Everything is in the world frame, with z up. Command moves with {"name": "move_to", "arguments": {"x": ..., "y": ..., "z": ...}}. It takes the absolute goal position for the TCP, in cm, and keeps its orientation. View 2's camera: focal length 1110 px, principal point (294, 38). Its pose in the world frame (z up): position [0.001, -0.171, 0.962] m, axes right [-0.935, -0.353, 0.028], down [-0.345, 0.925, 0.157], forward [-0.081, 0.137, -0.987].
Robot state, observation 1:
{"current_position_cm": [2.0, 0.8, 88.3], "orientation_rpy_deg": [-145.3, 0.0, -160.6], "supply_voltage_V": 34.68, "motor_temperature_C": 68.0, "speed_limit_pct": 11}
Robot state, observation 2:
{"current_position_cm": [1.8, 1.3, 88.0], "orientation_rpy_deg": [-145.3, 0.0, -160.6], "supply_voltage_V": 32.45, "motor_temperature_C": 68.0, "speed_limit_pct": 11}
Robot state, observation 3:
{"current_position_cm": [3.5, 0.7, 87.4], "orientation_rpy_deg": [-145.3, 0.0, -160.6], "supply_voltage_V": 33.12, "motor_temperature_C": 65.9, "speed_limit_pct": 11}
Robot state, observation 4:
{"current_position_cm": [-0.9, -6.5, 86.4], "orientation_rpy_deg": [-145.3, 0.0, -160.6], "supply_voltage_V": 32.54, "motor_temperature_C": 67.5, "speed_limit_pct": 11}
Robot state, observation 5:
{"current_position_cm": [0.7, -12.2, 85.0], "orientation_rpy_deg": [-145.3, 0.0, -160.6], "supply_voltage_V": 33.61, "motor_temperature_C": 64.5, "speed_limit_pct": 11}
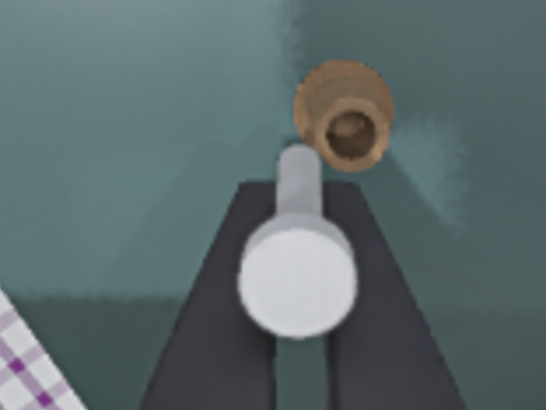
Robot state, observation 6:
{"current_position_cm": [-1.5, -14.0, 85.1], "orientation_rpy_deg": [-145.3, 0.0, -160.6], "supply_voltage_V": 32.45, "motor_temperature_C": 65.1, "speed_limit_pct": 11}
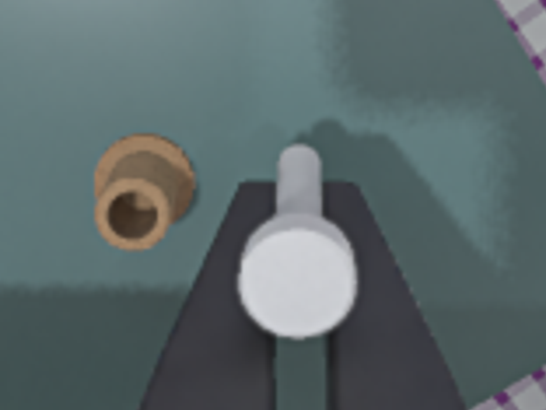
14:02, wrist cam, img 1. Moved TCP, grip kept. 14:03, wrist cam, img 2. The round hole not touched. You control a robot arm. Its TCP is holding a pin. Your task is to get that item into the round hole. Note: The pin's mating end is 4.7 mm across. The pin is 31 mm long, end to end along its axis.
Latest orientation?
[-145.3, 0.0, -160.6]
